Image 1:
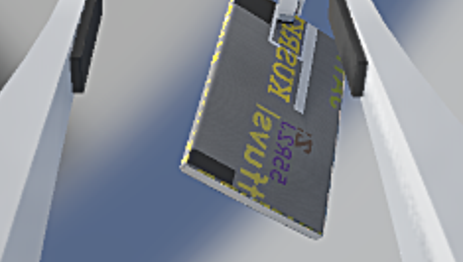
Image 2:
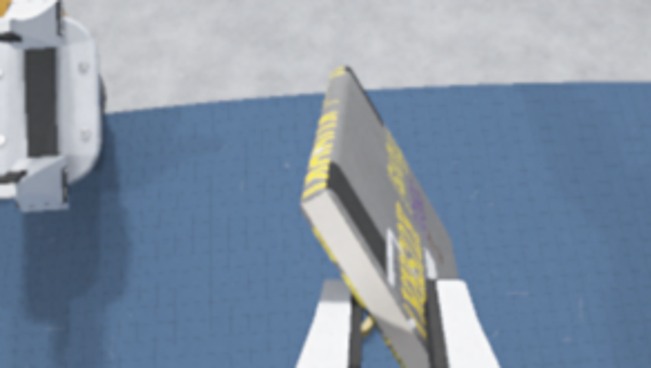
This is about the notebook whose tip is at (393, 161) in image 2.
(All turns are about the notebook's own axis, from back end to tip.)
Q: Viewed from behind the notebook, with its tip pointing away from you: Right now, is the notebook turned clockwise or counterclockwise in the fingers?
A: Counterclockwise

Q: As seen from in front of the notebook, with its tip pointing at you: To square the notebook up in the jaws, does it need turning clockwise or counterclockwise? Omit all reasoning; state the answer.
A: Counterclockwise

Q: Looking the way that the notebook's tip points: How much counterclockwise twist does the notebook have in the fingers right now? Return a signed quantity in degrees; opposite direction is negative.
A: 30

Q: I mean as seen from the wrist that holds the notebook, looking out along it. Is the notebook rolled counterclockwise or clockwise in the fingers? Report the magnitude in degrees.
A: Counterclockwise, 30 degrees
